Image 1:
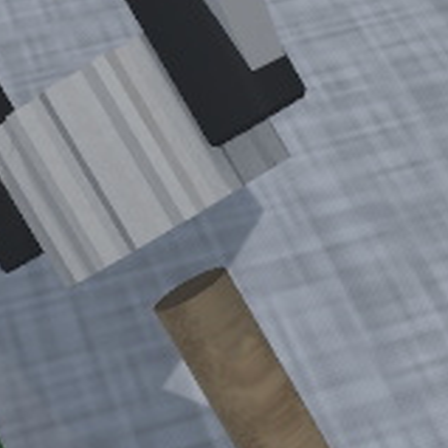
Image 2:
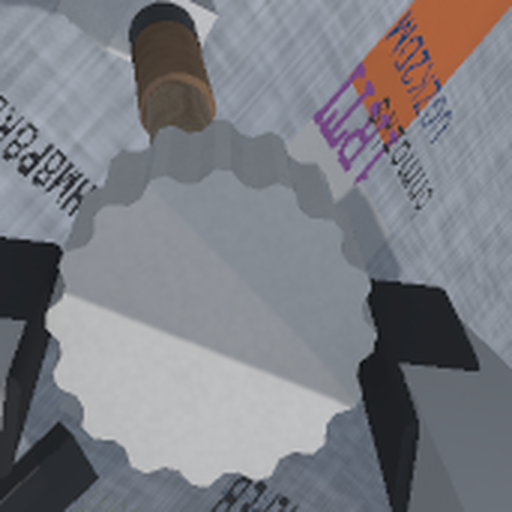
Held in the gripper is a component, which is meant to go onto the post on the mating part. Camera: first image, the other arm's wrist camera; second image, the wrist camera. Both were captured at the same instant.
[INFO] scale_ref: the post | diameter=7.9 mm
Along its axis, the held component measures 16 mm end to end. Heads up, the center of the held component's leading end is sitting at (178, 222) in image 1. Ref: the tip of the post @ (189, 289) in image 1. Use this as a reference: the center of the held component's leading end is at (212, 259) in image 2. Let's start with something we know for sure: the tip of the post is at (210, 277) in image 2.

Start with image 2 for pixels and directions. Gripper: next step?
Swing the component's back end 4 deg right and 8 deg away from the camera, pivoting on its leading end. Move the component 4.4 mm away from the camera. Then guide it straight on.

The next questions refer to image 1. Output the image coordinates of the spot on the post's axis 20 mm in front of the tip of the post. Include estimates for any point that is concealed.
(82, 106)

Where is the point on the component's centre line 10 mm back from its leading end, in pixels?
(126, 133)

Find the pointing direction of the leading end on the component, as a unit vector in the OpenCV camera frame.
[0.51, 0.86, 0.01]

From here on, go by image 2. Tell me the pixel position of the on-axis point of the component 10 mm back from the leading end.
(211, 301)

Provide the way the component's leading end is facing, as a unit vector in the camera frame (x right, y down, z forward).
[0.01, -0.14, 0.99]

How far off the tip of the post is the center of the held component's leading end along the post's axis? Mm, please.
5.4 mm

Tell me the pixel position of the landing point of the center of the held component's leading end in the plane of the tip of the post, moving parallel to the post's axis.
(206, 233)

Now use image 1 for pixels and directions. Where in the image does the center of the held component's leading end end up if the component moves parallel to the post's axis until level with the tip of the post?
(206, 269)
